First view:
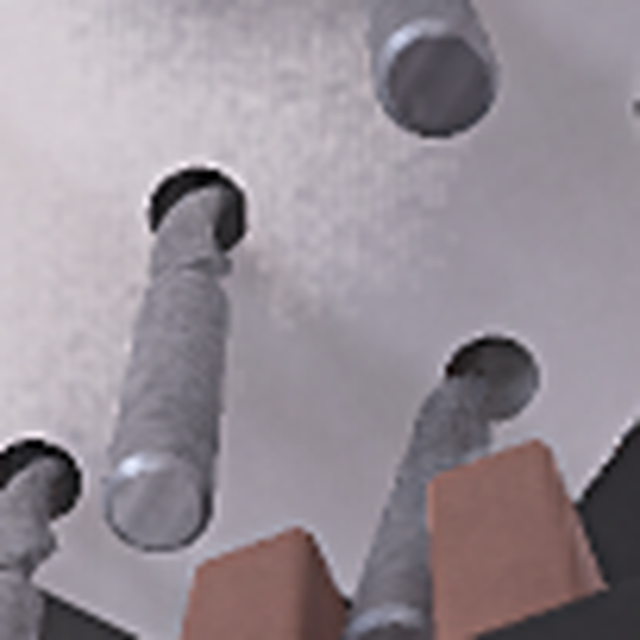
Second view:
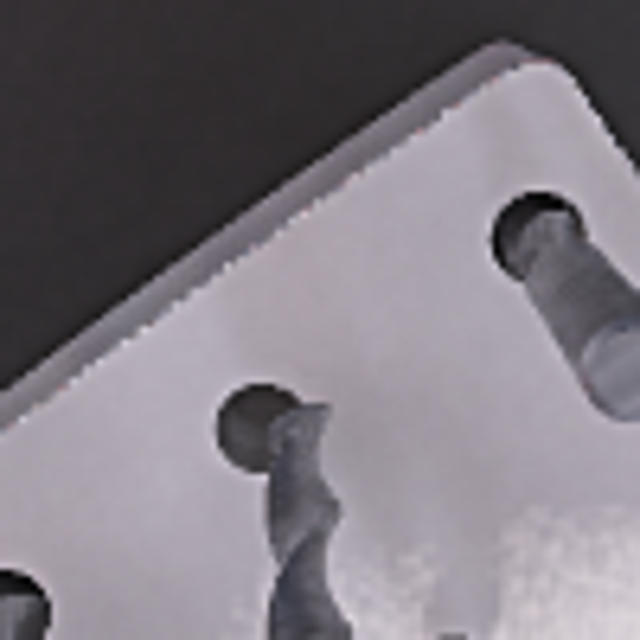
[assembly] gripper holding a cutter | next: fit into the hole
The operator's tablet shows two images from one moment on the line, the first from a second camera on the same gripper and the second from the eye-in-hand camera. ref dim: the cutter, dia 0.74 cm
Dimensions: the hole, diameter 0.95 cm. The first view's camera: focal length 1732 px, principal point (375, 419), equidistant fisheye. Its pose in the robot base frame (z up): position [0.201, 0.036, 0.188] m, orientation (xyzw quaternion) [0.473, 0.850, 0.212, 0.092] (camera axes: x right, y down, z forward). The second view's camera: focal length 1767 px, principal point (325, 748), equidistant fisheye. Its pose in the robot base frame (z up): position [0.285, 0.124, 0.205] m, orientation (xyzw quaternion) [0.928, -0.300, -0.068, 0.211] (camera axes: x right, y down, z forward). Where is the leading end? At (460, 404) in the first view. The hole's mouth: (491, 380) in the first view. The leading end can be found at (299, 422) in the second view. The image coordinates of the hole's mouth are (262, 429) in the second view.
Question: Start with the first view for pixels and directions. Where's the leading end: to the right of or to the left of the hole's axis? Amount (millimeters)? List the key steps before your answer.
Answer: Leading end at (460, 404), hole at (491, 380)
Gap along the axis ≈ 0.7 mm
Pushed straight in, it lands at (459, 401)
Its miss has a component of 35.9 px to the left
Scale that way ≈ 10.12 px/mm
Offset = 35.9 / 10.12 = 3.5 mm
=> left, 3.5 mm

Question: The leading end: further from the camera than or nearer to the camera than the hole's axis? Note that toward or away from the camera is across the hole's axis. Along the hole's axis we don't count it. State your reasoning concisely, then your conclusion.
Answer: The first view: leading end at (460, 404), hole at (491, 380)
The second view: leading end at (299, 422), hole at (262, 429)
Let g be the gap along the axis, d the offset away from the first view's camera, and s the offset to the right in the first view
s ≈ -3.5 mm
In the first view it looks 1.6 mm out along the axis: 0.44 g + 0.9 d + 0.02 s = 1.6
In the second view it looks -1.2 mm out along the axis: 0.27 g - 0.96 d - 0.03 s = -1.2
Solving: g = 0.6 mm, d = 1.5 mm
=> further

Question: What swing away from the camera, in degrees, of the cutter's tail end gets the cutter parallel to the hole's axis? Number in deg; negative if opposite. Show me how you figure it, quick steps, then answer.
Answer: If it were straight, the cutter would be seen about 27° from end-on
It's seen about 12° from end-on
Its tail end leans 27 - 12 = 15° nearer to the camera, so its leading end points further from the camera
=> 15

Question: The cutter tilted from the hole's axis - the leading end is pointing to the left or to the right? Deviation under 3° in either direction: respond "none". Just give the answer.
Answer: right
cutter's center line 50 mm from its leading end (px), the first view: (425, 548)
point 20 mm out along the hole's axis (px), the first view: (514, 477)
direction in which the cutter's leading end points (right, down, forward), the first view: [0.10, -0.21, 0.97]
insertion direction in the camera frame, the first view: [-0.04, -0.45, 0.89]
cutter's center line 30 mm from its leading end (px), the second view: (308, 604)
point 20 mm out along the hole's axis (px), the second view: (254, 488)
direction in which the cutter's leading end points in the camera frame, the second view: [-0.04, -0.67, 0.74]
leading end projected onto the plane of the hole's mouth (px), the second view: (300, 420)

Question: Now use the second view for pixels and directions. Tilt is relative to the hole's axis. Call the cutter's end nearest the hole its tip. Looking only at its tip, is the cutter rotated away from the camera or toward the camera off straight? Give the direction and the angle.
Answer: Toward the camera, 16°
